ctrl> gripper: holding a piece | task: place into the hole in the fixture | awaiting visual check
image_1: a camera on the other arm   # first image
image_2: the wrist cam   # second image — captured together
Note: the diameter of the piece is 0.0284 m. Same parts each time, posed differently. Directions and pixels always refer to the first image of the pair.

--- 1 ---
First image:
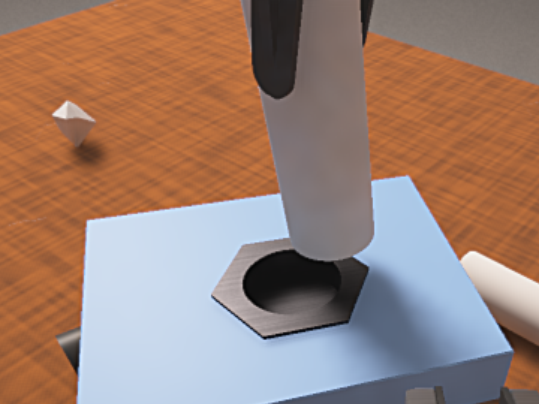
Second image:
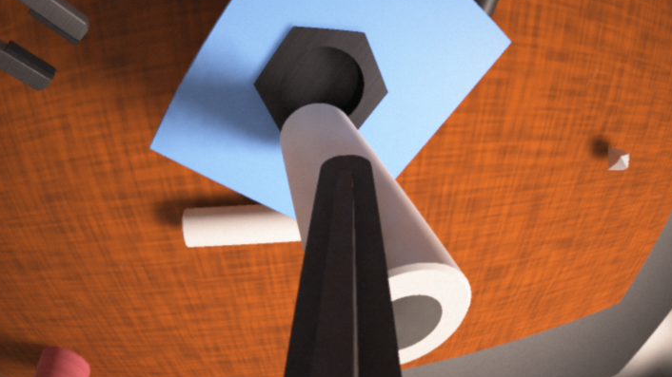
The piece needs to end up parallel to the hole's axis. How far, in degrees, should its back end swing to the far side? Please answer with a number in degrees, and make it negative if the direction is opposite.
1
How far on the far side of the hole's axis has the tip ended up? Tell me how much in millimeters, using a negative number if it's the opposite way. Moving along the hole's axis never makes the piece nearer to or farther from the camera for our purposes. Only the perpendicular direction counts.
9.3
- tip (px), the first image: [332, 233]
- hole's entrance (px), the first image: [292, 280]
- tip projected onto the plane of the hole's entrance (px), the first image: [333, 259]

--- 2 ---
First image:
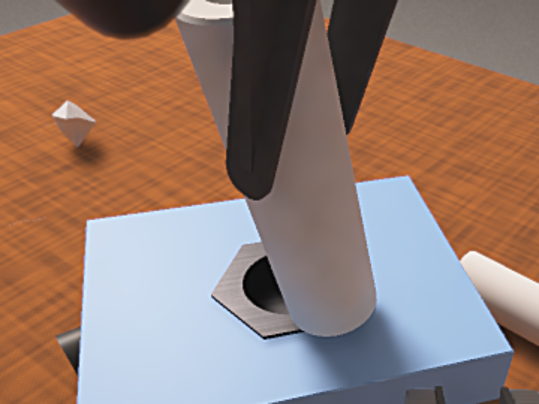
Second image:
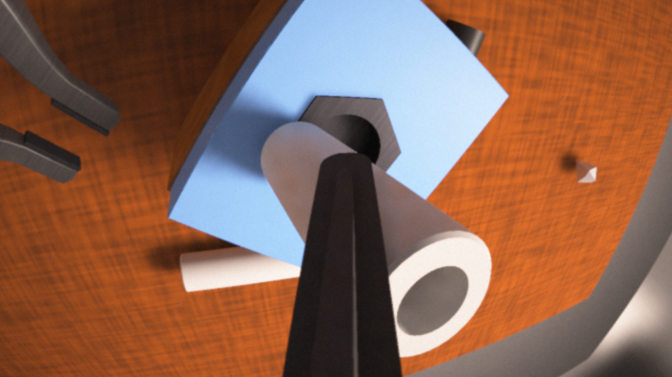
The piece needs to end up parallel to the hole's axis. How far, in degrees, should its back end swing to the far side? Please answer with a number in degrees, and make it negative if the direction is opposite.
4
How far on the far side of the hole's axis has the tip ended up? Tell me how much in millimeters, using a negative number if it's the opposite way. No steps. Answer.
-14.5
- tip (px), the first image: [332, 301]
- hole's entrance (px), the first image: [292, 280]
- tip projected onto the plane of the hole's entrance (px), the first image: [333, 307]

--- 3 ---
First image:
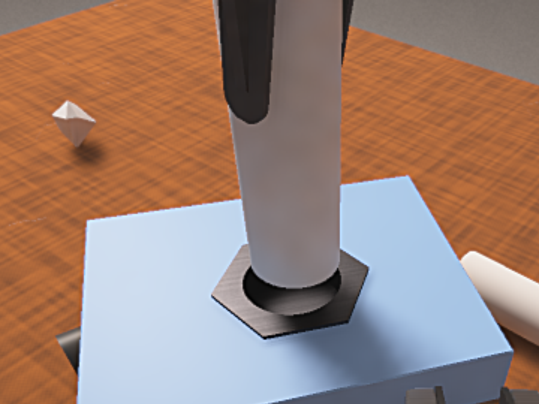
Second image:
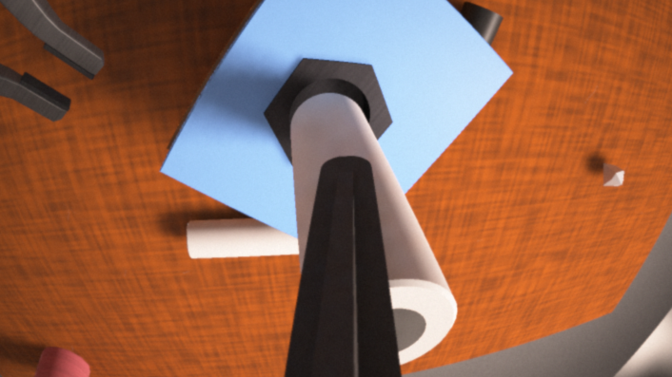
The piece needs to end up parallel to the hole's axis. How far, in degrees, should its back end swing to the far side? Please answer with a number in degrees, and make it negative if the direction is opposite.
1
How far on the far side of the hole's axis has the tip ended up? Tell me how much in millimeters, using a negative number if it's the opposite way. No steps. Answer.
-1.6
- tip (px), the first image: [295, 257]
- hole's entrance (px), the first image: [292, 280]
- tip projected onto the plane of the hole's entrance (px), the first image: [298, 282]

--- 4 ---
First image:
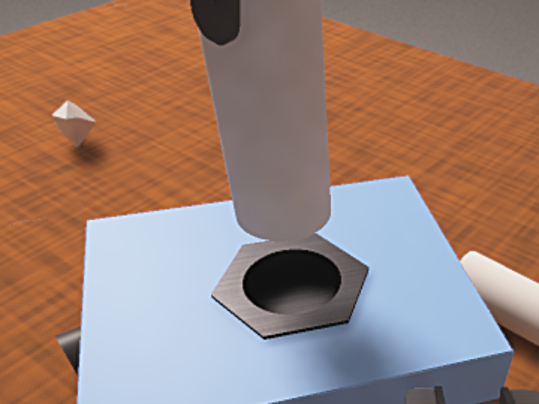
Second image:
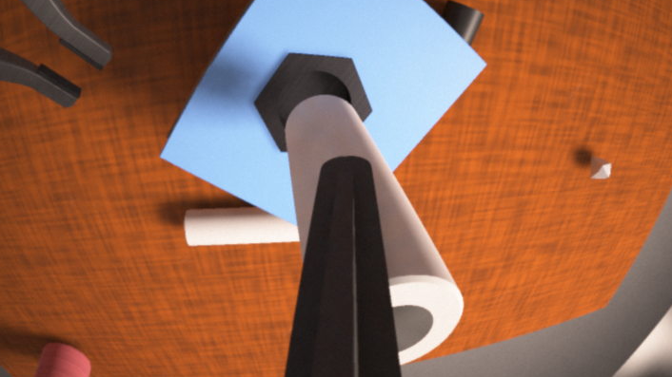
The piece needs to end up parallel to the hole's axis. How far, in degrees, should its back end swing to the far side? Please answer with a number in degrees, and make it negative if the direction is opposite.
0
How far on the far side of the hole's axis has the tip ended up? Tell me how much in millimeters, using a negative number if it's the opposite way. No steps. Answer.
0.0
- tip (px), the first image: [283, 212]
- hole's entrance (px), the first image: [292, 280]
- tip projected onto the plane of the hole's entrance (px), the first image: [292, 280]

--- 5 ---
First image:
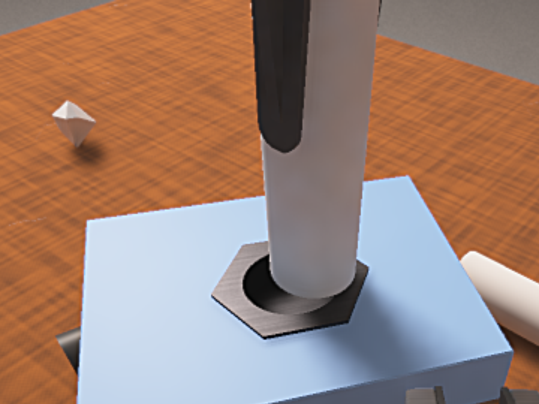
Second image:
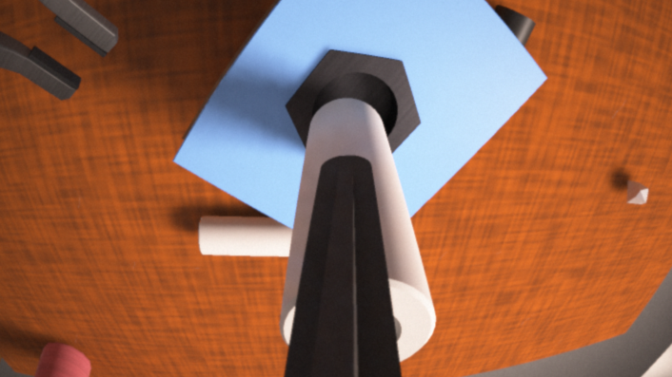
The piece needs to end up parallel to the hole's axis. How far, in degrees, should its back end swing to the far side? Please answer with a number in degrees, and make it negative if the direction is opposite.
5
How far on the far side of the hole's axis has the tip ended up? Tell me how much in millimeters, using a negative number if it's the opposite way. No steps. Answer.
2.4
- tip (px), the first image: [313, 267]
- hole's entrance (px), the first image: [292, 280]
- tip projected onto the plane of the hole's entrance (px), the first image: [313, 273]

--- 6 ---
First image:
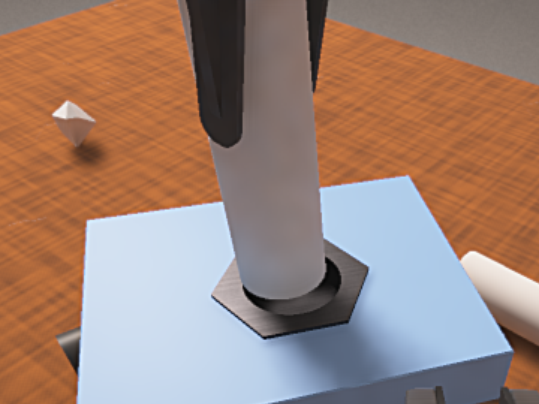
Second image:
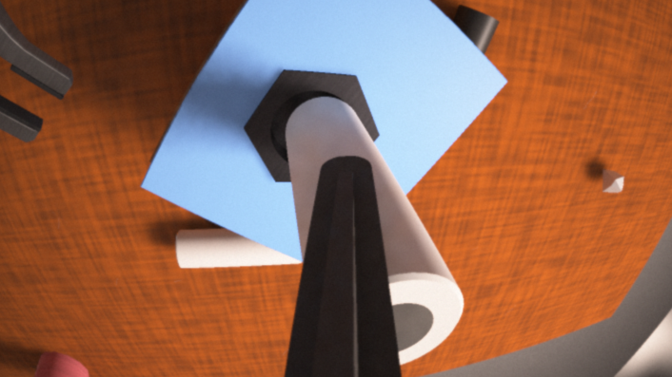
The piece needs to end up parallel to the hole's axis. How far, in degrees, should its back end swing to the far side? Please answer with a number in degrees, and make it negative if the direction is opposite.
1
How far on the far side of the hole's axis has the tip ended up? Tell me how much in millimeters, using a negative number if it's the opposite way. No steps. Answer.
2.1
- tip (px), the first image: [282, 270]
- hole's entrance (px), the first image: [292, 280]
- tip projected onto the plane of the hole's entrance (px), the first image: [283, 276]
